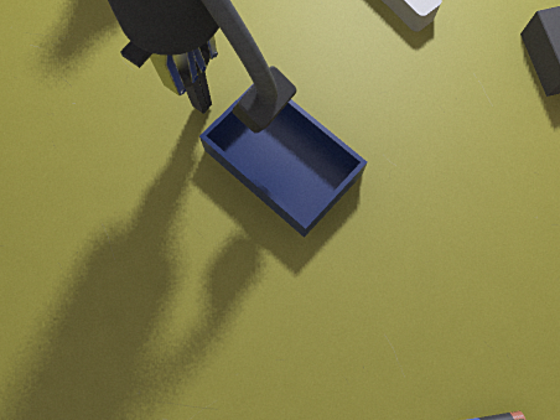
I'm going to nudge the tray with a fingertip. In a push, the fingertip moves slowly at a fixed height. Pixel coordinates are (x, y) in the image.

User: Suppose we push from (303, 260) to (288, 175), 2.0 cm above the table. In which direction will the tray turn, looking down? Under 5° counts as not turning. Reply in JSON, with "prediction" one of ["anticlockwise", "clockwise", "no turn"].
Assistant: {"prediction": "anticlockwise"}
